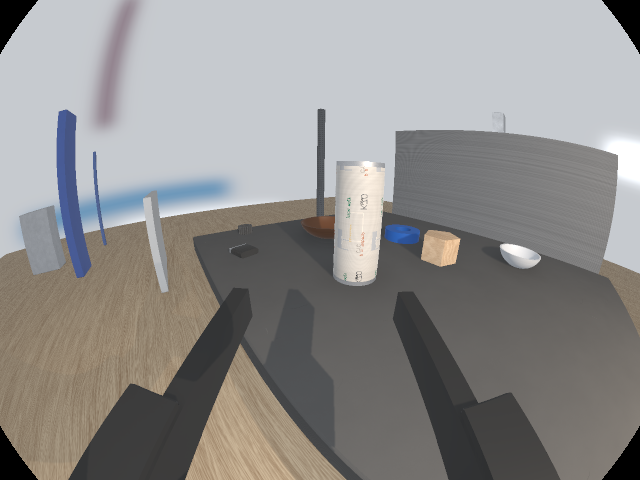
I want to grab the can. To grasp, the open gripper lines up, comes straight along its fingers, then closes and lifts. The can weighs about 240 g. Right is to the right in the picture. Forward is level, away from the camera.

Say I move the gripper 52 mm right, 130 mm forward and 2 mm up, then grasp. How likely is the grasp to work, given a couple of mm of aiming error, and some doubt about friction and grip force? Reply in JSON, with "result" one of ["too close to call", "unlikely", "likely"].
{"result": "unlikely"}

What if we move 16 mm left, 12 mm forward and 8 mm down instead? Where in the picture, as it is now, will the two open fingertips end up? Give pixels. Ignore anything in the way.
[230, 300] and [358, 305]

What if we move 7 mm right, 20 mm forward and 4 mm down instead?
[271, 289] and [395, 291]

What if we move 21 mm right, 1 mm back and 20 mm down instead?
[293, 337] and [423, 334]

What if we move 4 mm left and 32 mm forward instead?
[257, 273] and [373, 276]

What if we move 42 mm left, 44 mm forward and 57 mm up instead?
[201, 181] and [311, 177]

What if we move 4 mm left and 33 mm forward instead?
[257, 273] and [372, 275]

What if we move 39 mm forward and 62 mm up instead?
[261, 170] and [386, 172]
